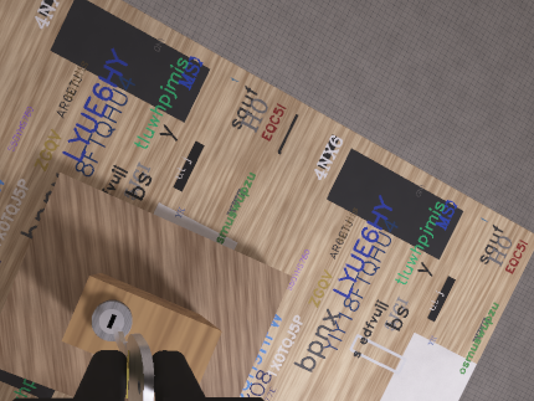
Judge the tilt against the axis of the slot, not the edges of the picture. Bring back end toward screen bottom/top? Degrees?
Toward screen top, 7°

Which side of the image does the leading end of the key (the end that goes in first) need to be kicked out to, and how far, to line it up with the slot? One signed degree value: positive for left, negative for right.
-13°

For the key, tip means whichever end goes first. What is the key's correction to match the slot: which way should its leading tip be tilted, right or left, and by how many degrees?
Right, 13 degrees

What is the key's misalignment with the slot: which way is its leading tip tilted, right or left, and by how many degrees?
Left, 13 degrees

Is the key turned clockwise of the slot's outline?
No.

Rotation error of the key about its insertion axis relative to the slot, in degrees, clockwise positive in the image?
-22

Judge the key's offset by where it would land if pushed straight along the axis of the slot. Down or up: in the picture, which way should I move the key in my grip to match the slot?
up

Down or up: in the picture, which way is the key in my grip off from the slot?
down

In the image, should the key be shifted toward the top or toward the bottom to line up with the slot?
Toward the top

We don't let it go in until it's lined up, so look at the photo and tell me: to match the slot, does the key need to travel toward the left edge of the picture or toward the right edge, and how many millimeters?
Toward the left edge, 2.6 mm

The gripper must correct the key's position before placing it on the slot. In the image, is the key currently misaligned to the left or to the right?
To the right

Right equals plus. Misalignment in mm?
2.6 mm
